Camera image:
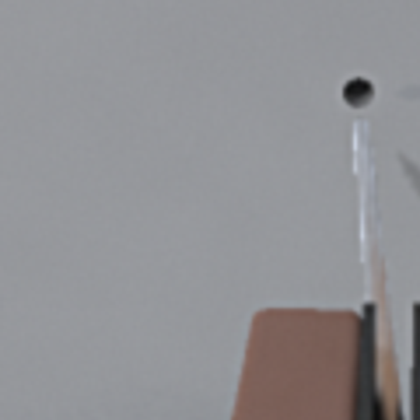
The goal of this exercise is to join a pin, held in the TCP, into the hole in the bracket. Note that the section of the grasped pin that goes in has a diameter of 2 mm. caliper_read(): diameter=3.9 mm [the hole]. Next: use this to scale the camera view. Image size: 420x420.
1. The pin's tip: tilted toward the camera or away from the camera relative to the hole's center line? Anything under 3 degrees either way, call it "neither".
neither
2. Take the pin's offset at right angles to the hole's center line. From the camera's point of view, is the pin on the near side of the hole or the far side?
The far side.
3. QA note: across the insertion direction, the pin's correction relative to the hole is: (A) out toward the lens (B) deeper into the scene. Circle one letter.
A
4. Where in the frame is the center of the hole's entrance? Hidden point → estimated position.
(358, 93)
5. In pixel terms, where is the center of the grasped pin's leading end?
(360, 118)
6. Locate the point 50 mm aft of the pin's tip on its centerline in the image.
(380, 324)
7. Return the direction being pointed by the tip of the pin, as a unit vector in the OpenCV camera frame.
[0.01, -0.51, 0.86]
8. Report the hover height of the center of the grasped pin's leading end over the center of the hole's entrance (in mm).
7.6 mm
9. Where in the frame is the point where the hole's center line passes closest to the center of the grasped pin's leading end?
(360, 113)
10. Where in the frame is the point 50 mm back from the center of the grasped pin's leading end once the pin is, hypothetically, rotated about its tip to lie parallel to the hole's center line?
(378, 324)
